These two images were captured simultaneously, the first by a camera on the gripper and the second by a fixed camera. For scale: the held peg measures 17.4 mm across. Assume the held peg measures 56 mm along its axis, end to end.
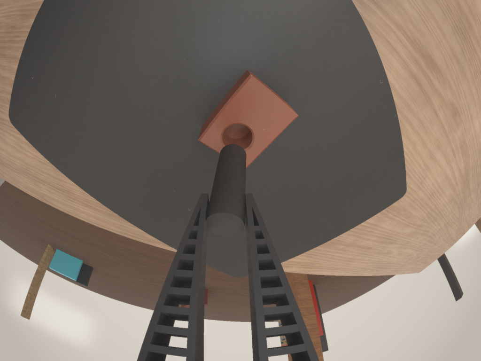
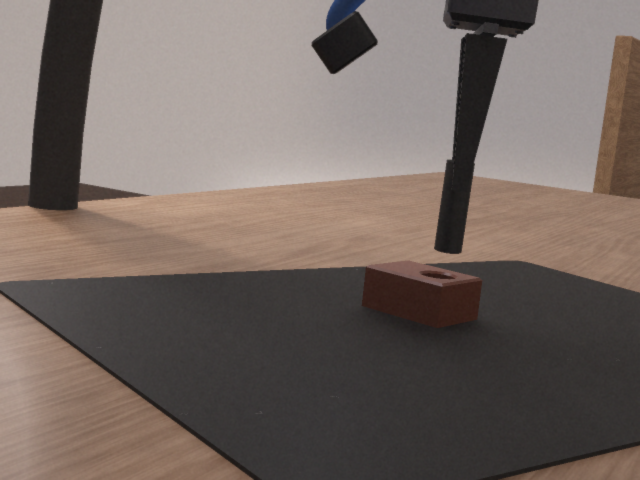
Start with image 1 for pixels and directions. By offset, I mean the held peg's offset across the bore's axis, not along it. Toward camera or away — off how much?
3.6 mm away from the camera.
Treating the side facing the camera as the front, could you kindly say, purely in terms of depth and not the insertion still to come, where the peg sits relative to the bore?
Behind it
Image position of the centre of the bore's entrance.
[237, 138]
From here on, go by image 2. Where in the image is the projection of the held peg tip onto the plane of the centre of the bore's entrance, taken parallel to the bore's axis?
[444, 276]
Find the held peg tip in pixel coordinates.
[447, 250]
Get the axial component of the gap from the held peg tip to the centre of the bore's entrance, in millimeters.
16.9
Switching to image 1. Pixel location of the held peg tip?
[233, 155]
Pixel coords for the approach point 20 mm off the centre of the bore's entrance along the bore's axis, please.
[238, 153]
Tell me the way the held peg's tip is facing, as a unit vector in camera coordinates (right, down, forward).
[0.04, -0.66, 0.75]
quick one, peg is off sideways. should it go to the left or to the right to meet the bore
to the right
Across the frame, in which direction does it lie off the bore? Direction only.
left
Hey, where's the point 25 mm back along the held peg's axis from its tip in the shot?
[230, 179]
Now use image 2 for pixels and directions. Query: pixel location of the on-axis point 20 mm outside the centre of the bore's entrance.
[442, 243]
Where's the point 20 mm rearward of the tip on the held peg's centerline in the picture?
[452, 219]
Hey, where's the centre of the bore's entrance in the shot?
[438, 274]
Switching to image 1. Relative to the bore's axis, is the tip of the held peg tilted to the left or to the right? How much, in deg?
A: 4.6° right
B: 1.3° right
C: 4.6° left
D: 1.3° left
A
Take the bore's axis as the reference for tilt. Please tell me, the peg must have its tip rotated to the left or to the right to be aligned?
To the left.
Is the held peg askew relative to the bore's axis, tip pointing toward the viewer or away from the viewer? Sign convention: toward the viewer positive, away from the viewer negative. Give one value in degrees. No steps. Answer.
+0.7
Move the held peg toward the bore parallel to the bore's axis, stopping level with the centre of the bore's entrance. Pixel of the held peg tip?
[232, 143]
